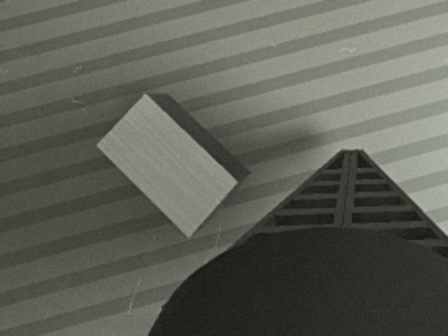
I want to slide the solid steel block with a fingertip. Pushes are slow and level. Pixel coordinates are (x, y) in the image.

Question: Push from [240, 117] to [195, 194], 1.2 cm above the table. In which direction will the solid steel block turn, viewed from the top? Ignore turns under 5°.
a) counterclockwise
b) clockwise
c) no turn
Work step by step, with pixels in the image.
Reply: In the image, it goes mostly down.
The center of mass is at [177, 159]. Projected to the push's height, it's at [172, 161].
The push's line passes right of the center of mass.
Pushing down, right of the center of mass, turns it clockwise.
Answer: b
